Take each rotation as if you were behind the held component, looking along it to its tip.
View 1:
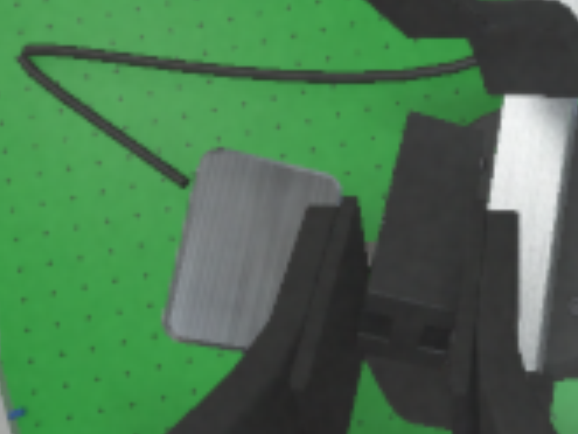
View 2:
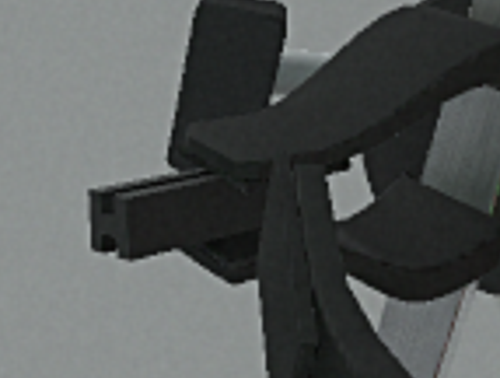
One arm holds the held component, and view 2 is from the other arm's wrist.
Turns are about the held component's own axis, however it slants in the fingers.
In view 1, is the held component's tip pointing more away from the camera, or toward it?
Away

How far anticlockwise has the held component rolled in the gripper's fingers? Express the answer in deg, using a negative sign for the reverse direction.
-17

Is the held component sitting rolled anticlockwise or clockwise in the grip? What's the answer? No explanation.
Clockwise
